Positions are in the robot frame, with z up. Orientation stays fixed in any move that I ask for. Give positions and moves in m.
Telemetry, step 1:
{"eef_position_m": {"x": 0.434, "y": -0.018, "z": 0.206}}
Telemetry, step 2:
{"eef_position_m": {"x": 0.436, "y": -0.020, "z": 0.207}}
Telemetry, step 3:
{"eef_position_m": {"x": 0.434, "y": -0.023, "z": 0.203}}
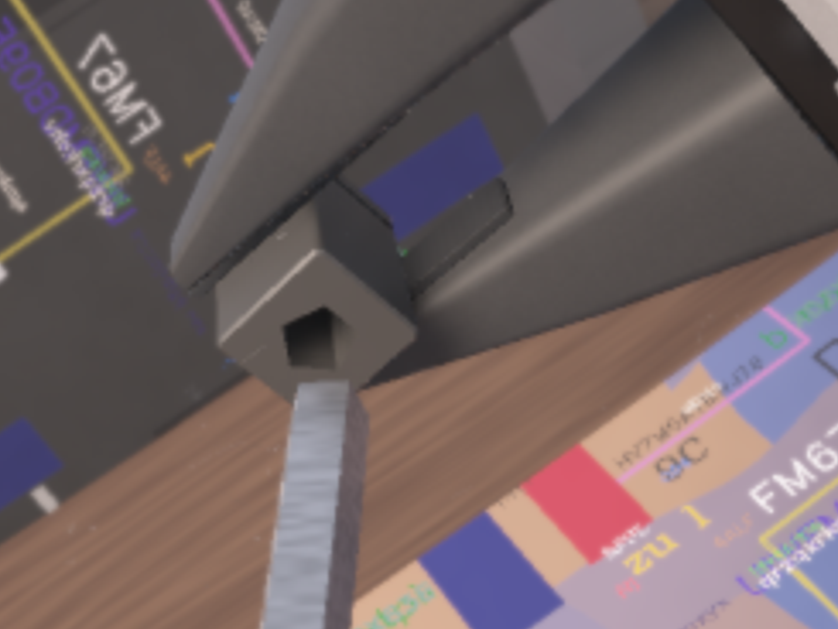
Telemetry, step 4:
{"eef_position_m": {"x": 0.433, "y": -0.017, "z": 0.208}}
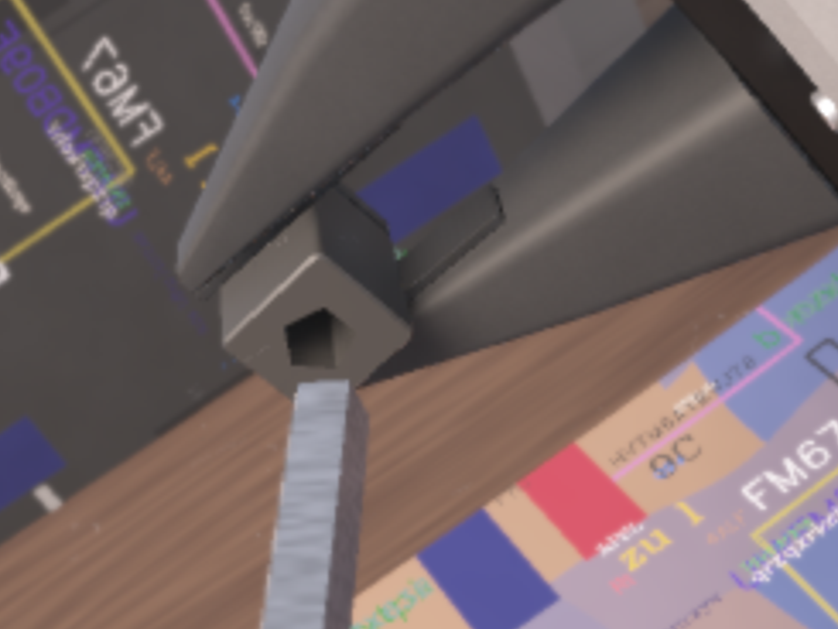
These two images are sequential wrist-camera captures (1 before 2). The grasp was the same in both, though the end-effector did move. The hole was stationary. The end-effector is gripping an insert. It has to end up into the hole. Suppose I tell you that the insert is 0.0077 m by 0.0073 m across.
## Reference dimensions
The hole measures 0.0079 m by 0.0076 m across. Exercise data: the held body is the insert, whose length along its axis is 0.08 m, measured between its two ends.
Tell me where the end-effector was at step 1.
{"x": 0.434, "y": -0.018, "z": 0.206}
